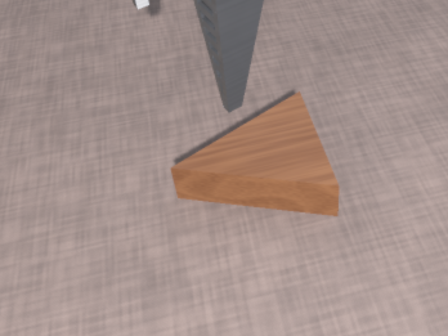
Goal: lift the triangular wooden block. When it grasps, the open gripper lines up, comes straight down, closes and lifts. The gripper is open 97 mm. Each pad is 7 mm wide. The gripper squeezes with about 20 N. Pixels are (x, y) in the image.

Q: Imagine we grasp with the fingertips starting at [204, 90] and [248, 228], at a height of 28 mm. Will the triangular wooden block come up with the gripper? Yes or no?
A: No
